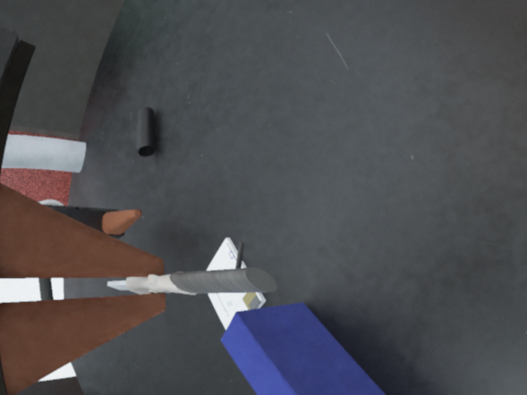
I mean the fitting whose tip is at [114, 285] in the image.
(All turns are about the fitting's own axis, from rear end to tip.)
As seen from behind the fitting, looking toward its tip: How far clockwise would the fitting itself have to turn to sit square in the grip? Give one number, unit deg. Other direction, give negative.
-17
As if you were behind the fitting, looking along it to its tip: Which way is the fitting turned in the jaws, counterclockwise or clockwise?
Clockwise
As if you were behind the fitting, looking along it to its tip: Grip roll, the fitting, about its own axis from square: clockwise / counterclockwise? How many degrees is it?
Clockwise, 17 deg
